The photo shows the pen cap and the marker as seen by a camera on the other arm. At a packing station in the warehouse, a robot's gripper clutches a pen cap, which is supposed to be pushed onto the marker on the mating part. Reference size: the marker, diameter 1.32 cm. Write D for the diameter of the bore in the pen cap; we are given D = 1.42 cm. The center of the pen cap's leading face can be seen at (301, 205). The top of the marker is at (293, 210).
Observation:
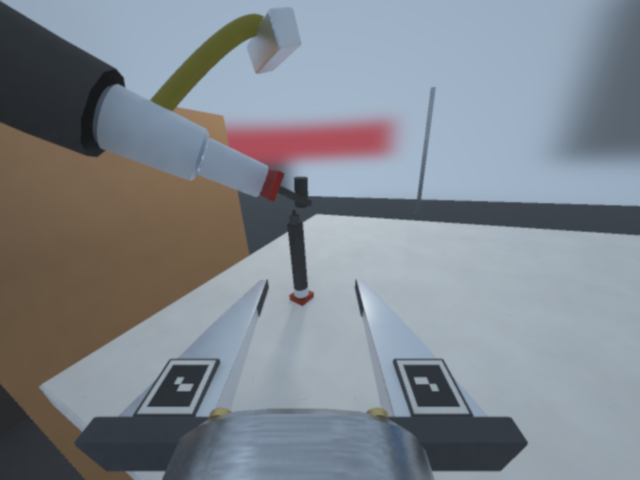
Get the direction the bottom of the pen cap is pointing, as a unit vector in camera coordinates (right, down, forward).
[-0.02, 0.89, 0.46]

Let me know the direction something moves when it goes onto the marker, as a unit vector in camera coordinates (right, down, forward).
[0.04, 0.93, 0.37]

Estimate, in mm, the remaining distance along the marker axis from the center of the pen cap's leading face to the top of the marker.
3.9 mm

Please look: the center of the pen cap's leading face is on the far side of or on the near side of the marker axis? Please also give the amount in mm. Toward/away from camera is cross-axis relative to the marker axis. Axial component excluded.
Unclear from this view: probably between 11.0 mm to the near side and 10.0 mm to the far side. A closer look or another angle would help.
